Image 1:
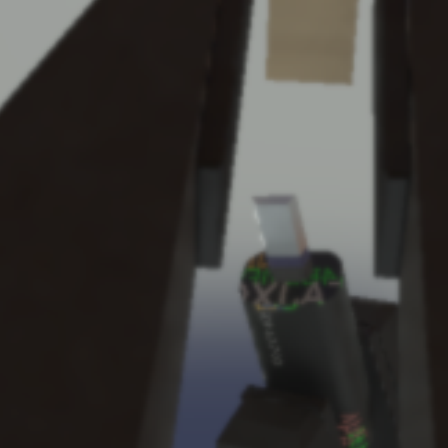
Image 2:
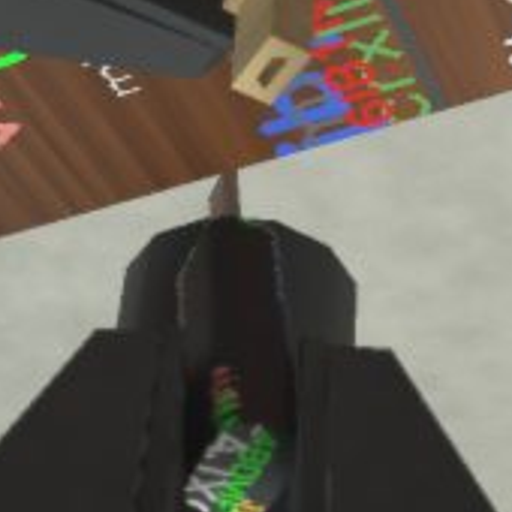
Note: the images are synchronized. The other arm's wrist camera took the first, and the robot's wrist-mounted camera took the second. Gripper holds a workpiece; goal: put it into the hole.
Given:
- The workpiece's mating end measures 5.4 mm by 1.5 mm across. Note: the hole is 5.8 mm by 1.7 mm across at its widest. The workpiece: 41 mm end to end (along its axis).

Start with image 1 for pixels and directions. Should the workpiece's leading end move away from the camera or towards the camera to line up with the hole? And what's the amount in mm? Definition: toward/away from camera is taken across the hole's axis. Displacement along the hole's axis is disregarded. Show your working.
Image 1: leading end at [272, 200], hole at [309, 67]
Image 2: leading end at [221, 186], hole at [270, 71]
Let g be the gap along the axis, d the offset away from image 1's camera, and s the offset to the right in image 1
s ≈ -3.4 mm
In image 1 it looks 15.2 mm out along the axis: 0.78 g - 0.63 d - 0.01 s = 15.2
In image 2 it looks 12.7 mm out along the axis: 0.69 g + 0.34 d - 0.64 s = 12.7
Solving: g = 16.8 mm, d = -3.2 mm
So: 3.2 mm away
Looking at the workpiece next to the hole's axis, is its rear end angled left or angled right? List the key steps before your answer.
Leading end at [272, 200]
30 mm back along its center line: [314, 371]
If it were straight, that would be at [264, 376]
The difference has a component of 49.3 px right
At about 7.98 px/mm, that's 49.3 / 7.98 = 6.2 mm
Its rear end leans asin(6.2 / 30) = 12° that way, so its leading end points left
So: right
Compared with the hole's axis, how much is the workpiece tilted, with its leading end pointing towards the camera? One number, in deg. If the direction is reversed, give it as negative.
+1
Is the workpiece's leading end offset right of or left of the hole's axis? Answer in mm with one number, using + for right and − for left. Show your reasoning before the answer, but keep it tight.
Leading end at [272, 200], hole at [309, 67]
Gap along the axis ≈ 16.8 mm
Pushed straight in, it lands at [277, 85]
Its miss has a component of 31.3 px left
Scale that way ≈ 9.18 px/mm
Offset = 31.3 / 9.18 = 3.4 mm
So: -3.4
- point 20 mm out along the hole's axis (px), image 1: [301, 200]
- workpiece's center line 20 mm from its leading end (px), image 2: [231, 311]
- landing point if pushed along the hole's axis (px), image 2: [231, 77]
